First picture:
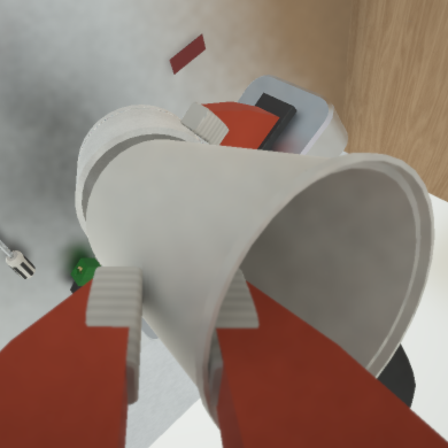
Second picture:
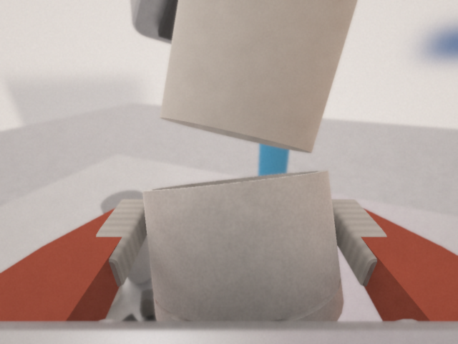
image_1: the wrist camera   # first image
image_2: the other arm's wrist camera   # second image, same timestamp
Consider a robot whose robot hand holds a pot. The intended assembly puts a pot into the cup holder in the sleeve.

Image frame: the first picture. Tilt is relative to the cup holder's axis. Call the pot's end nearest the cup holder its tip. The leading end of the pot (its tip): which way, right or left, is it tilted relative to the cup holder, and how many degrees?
Left, 20°
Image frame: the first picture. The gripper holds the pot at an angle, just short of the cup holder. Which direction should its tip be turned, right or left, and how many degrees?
Right, 20 degrees
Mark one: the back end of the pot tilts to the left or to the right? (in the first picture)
right
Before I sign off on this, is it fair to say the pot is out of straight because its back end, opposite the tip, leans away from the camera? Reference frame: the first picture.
No
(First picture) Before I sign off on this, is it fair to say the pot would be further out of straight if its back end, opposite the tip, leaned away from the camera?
No
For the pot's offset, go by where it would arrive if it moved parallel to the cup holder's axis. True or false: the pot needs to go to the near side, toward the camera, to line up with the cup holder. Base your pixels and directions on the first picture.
False
